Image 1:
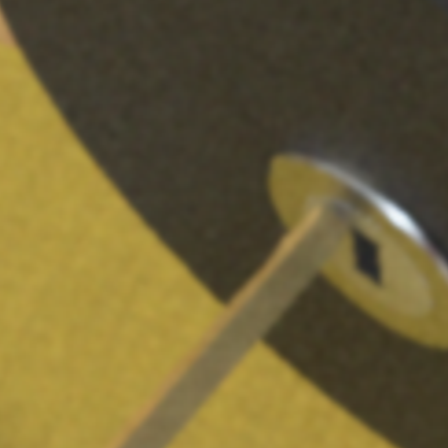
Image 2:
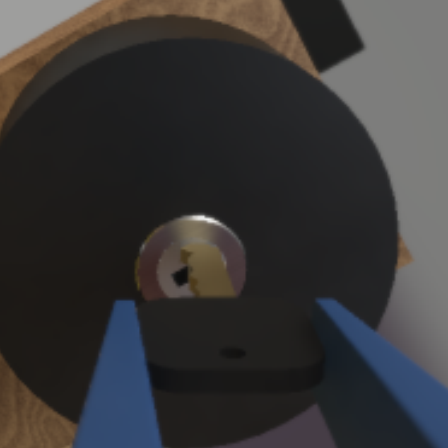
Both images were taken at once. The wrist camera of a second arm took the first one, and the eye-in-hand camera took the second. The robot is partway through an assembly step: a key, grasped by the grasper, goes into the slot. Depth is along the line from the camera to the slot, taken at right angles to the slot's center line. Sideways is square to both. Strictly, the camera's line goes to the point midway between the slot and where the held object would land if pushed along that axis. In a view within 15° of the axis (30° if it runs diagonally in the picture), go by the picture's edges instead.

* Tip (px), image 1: (332, 218)
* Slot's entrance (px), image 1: (367, 256)
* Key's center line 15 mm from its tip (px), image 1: (216, 351)
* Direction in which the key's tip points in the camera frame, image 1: [0.59, -0.75, 0.30]
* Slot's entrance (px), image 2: (192, 271)
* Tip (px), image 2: (197, 249)
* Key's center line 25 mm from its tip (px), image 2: (211, 297)
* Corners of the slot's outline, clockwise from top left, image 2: (170, 274), (206, 255), (213, 268), (178, 287)
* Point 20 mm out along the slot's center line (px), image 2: (203, 307)
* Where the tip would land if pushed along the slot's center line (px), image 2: (196, 249)
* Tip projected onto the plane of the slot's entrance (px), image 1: (333, 216)

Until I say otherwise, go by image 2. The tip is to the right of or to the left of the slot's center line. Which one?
Right

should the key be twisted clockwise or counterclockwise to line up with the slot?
counterclockwise

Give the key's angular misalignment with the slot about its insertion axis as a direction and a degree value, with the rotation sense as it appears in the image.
clockwise 30 deg

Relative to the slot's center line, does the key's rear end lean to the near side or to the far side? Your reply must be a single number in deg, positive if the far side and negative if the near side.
+1

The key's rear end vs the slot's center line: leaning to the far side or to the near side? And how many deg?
1° to the far side

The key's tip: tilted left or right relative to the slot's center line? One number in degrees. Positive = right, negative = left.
+1

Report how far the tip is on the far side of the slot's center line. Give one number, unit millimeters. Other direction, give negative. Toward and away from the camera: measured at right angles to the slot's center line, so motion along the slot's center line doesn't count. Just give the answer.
-3.9

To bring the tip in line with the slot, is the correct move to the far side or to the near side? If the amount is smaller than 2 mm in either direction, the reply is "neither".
Far side
